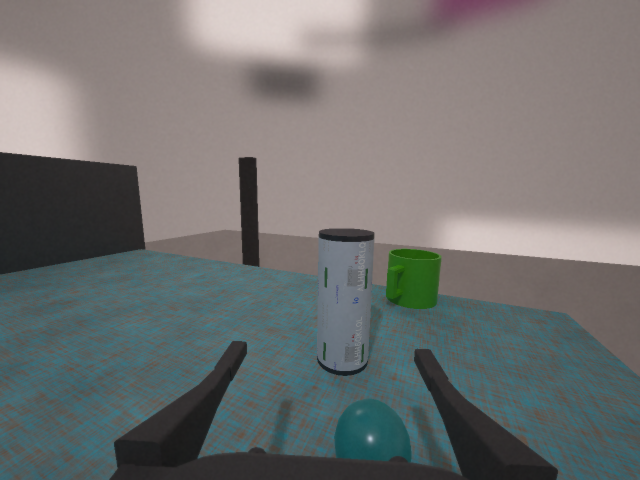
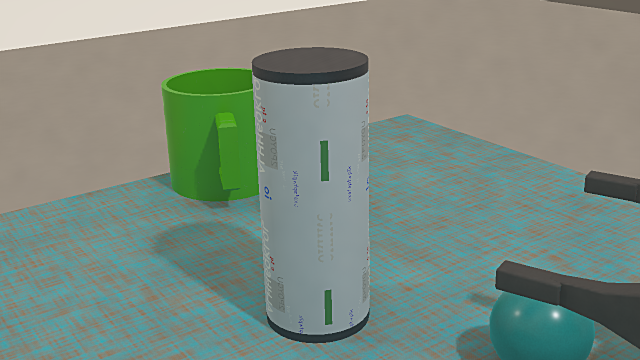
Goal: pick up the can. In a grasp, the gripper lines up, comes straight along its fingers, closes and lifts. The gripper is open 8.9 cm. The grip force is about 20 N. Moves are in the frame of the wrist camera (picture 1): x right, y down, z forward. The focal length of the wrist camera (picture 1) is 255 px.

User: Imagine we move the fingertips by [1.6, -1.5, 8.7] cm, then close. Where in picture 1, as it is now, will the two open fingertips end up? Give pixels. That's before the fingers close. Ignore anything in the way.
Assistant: [293, 289] and [396, 293]

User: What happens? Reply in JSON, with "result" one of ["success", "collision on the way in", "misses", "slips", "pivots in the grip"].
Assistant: {"result": "misses"}
